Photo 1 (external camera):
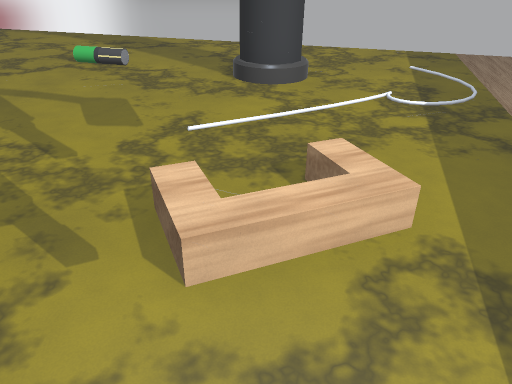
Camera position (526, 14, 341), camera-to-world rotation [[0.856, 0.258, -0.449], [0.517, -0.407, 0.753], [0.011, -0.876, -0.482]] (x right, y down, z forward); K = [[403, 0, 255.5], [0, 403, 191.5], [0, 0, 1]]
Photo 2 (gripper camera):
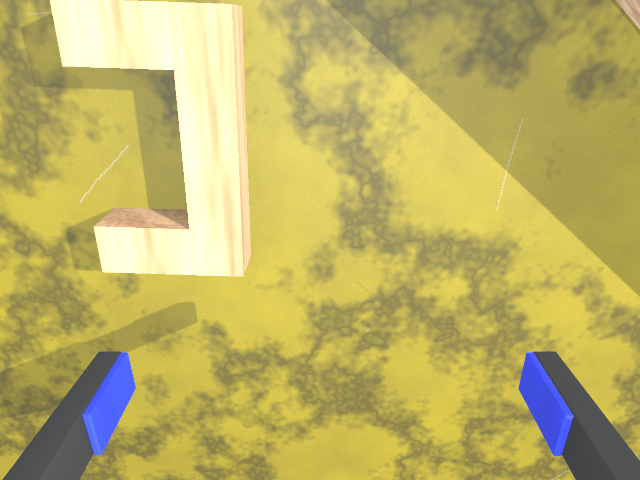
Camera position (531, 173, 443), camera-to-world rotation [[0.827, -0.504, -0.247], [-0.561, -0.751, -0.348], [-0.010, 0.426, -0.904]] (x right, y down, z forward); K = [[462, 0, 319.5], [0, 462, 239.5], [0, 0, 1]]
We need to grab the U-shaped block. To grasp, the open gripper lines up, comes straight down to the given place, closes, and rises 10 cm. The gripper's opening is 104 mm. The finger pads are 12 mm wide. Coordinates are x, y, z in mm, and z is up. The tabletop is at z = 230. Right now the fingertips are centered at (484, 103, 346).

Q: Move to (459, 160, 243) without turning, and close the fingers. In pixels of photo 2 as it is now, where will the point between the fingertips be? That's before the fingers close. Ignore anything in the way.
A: (205, 152)

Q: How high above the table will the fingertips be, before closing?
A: 13 mm

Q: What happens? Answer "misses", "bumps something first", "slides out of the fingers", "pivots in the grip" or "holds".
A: holds

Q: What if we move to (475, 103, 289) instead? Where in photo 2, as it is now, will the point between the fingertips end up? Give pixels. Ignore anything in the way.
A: (305, 279)

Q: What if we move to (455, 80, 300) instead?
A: (297, 363)

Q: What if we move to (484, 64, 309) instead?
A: (386, 373)

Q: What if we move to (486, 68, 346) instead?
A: (398, 447)

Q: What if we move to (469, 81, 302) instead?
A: (324, 348)

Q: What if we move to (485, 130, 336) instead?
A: (273, 278)

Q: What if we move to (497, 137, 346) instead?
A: (291, 252)

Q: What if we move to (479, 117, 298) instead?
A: (290, 261)
